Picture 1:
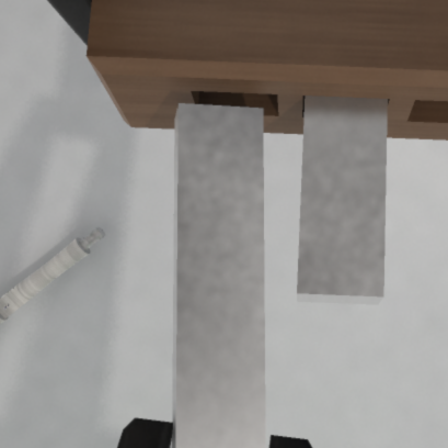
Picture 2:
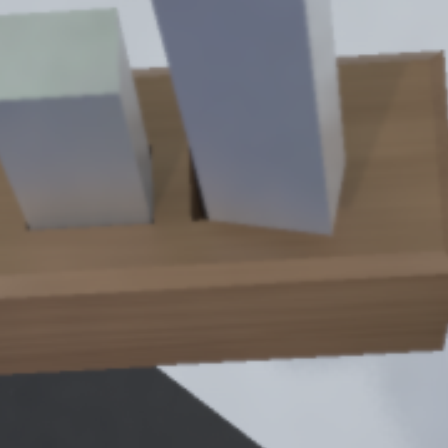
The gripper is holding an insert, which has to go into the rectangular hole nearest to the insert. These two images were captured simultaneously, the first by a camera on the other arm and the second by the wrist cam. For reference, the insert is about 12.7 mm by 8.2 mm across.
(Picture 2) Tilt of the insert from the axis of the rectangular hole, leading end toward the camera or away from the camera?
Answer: toward
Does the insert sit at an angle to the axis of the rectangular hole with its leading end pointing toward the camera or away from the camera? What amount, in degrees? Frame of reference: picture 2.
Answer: toward, 4°
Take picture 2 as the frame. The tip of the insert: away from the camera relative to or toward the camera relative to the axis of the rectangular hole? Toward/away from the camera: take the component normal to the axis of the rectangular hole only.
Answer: toward
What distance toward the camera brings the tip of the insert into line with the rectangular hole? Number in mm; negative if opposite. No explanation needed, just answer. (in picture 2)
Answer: -2.8
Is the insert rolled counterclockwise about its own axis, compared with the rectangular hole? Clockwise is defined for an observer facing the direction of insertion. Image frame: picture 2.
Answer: no
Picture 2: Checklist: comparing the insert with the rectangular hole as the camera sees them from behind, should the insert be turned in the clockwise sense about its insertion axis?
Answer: No
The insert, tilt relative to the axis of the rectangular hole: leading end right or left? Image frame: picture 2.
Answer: right
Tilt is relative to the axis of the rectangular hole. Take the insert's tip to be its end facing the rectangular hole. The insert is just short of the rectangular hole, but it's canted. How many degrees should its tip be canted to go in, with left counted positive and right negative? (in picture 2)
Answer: +3°
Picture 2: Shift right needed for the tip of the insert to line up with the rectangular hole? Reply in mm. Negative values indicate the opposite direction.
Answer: -2.4
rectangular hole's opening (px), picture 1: [236, 104]
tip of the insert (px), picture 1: [218, 114]
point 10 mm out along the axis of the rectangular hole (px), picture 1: [232, 164]
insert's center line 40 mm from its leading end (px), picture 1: [217, 376]
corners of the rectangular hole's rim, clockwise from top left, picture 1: [190, 90], [277, 94], [278, 116], [197, 112]
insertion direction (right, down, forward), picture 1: [0.04, -0.98, 0.20]
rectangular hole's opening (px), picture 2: [253, 178]
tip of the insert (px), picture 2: [277, 191]
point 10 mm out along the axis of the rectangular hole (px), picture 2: [249, 138]
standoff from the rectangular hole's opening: 2.9 mm
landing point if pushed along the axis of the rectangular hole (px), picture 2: [277, 201]
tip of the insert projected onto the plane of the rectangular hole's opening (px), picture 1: [219, 96]
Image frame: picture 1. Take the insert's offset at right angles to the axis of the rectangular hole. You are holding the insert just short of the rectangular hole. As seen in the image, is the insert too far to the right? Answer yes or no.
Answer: No
